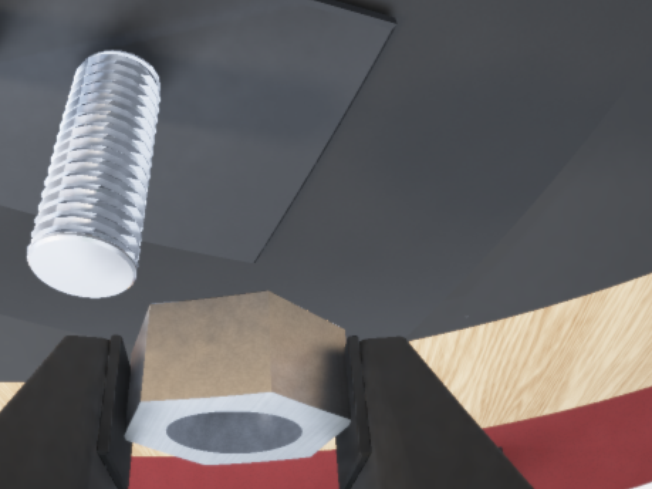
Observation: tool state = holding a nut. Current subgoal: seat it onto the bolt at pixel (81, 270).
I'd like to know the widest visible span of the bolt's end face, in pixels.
105 px
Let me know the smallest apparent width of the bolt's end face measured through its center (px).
55 px
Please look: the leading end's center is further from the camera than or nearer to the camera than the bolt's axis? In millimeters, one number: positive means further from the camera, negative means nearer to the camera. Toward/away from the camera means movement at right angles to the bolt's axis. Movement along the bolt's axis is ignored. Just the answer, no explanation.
2.6
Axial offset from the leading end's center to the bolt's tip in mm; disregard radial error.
7.7 mm
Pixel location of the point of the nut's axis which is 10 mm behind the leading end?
[234, 408]
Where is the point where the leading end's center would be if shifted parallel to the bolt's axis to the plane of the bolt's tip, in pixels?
[235, 295]
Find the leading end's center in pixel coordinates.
[234, 342]
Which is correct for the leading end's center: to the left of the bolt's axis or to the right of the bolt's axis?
right
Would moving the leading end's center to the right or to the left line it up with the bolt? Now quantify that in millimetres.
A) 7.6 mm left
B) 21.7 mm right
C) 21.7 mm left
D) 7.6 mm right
C
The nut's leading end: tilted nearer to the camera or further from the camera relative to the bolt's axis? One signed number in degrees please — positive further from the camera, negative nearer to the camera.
-1
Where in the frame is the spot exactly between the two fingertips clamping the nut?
[234, 367]
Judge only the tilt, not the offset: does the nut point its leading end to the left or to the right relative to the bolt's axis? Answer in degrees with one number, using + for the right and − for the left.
0
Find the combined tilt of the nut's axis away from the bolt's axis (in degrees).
1 deg
